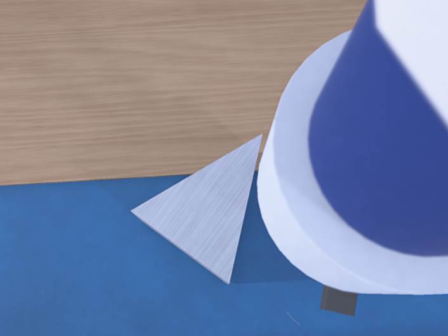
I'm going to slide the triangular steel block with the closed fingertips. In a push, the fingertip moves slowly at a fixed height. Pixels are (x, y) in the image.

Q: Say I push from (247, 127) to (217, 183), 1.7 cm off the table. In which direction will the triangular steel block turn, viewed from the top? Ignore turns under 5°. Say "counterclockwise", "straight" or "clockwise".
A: clockwise
